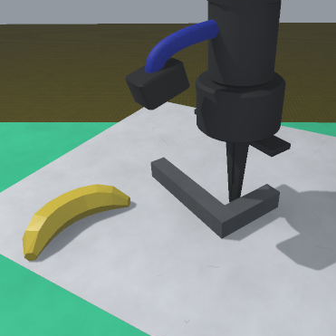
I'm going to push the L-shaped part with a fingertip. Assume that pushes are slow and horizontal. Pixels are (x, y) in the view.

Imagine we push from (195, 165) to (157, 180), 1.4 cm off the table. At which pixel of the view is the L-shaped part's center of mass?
(208, 197)

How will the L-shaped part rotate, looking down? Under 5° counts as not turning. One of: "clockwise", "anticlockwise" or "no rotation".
anticlockwise
